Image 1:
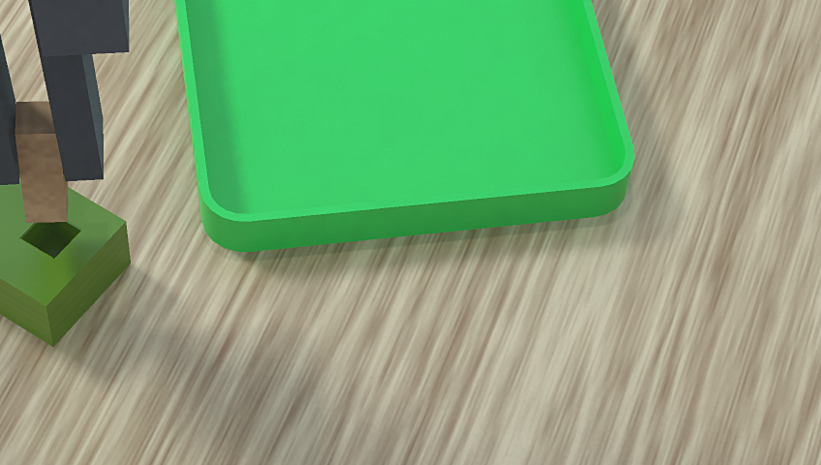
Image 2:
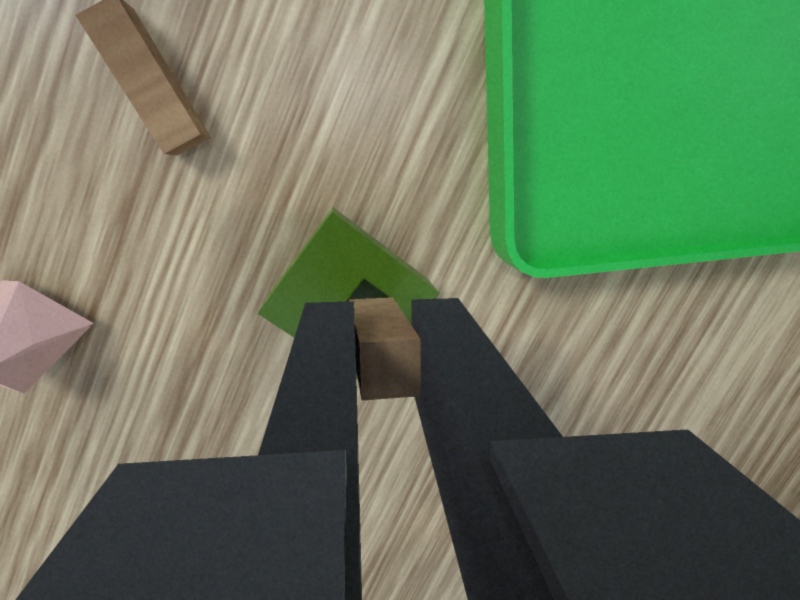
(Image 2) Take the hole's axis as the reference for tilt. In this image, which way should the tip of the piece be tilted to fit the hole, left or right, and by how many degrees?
Right, 2 degrees
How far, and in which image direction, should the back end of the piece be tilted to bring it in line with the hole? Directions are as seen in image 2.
2° to the left
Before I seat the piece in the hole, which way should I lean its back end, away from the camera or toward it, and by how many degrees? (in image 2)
Away from the camera, by 2 degrees.
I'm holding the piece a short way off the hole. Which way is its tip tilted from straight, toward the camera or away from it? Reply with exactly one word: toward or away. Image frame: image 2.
away
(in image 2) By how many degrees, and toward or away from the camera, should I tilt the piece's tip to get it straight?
2 degrees, toward the camera.
